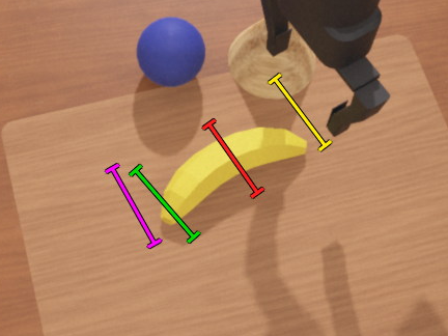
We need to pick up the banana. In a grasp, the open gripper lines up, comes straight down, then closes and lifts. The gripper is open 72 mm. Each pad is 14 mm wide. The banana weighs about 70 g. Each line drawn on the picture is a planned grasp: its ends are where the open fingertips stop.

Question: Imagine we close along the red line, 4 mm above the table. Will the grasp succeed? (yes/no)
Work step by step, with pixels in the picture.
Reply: Open fingertips: (209, 124) and (257, 192)
Way in: clear.
The fingers overlap it by 25 mm from their tips.
Width at the pads: 34 mm
Once gripped, the pads press on it head-on.
Weight: about 70 g
Center of mass: (228, 163), 10 mm horizontally from the middle of where it's gripped
The pads can hold that.
Answer: yes
